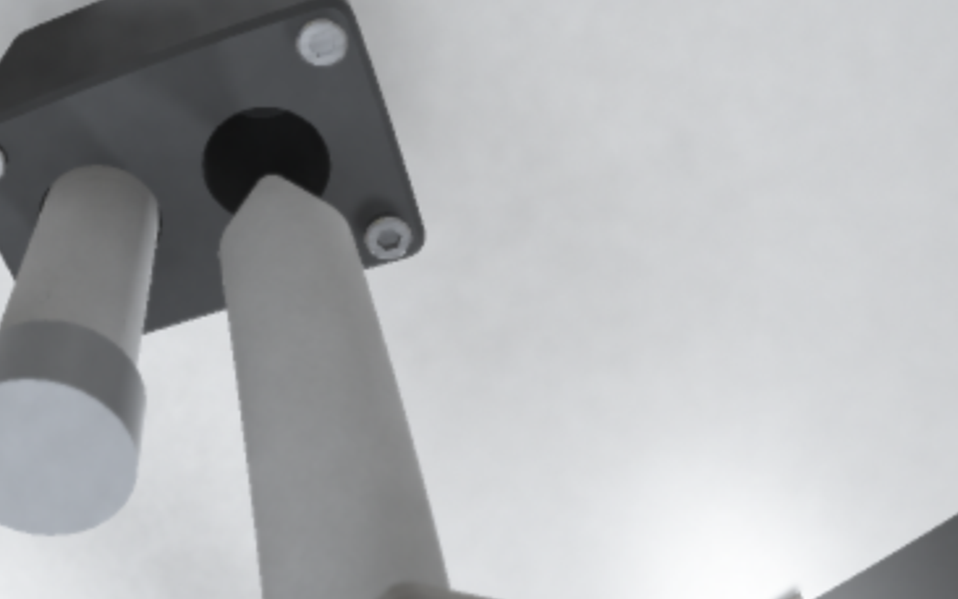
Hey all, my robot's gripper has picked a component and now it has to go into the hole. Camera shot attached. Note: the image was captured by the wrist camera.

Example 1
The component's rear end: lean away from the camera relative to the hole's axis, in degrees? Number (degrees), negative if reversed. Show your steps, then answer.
If it were straight, the component would be seen about 24° from end-on
It's seen about 32° from end-on
Its rear end leans 32 - 24 = 8° further from the camera, so its tip points nearer to the camera
So: 8
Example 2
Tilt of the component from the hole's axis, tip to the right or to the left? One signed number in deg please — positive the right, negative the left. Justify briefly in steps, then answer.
Tip at x=271, y=188
50 mm back along its center line: x=328, y=448
If it were straight, that would be at x=284, y=395
The difference has a component of 43.8 px to the right
At about 10.04 px/mm, that's 43.8 / 10.04 = 4.4 mm
Its rear end leans asin(4.4 / 50) = 5° that way, so its tip points to the left
So: -5
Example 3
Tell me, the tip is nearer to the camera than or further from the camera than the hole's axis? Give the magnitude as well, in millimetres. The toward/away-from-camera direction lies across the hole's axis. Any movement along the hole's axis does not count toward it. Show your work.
Tip at x=271, y=188, hole at x=266, y=166
Gap along the axis ≈ 5.7 mm
Pushed straight in, it lands at x=270, y=172
Its miss has a component of 5.9 px further from the camera
Scale that way ≈ 6.47 px/mm
Offset = 5.9 / 6.47 = 0.9 mm
So: further, 0.9 mm
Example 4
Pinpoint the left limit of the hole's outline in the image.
x=202, y=170
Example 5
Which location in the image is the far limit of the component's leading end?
x=272, y=201
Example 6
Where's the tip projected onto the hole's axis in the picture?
x=267, y=182
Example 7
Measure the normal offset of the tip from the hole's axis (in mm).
1.1 mm
